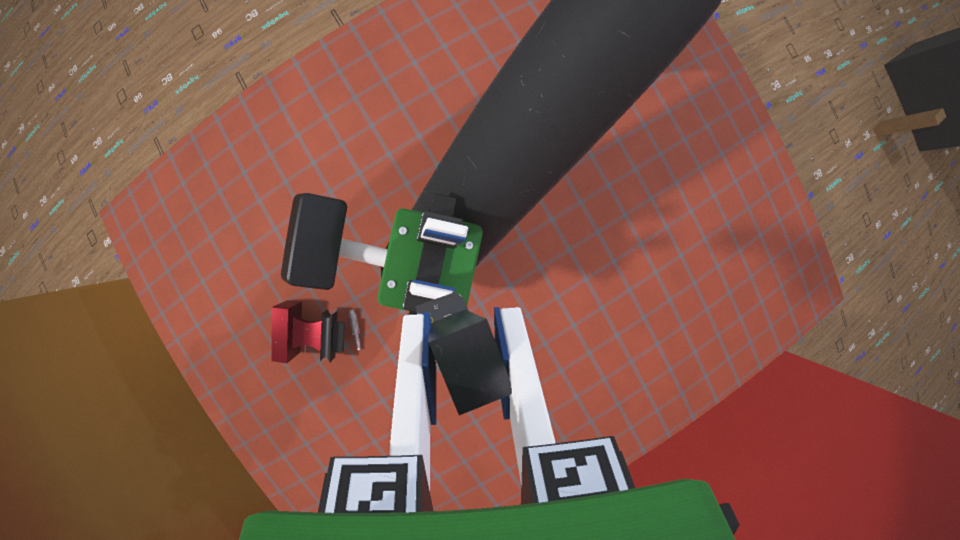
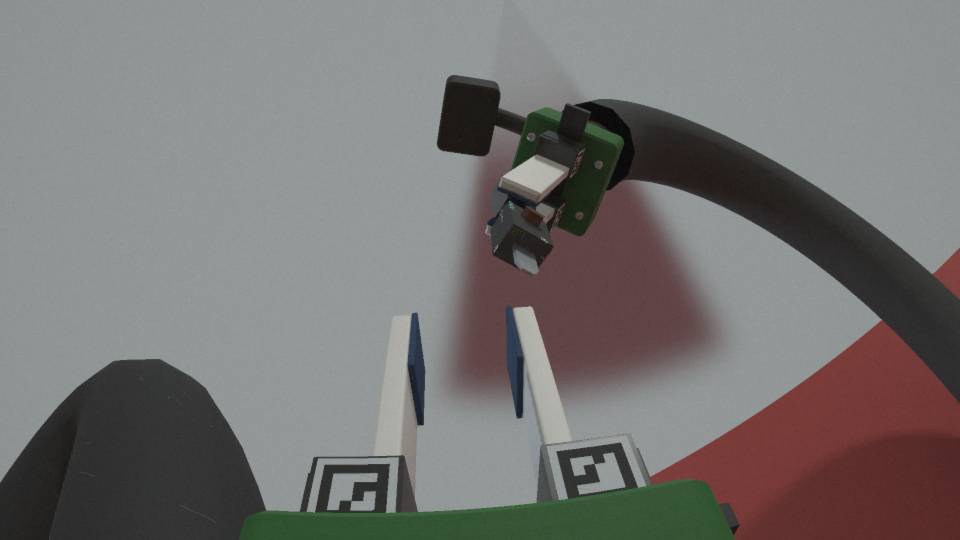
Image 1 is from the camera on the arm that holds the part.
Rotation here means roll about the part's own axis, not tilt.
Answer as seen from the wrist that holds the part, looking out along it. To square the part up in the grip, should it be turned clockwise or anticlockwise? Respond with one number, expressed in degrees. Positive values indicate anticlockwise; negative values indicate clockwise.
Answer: -17

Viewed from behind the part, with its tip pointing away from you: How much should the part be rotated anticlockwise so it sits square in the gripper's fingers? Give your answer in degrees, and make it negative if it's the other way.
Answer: -17

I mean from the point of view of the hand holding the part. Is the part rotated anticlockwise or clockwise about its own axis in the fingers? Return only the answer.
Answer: anticlockwise

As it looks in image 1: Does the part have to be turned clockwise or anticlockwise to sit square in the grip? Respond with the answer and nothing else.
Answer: clockwise
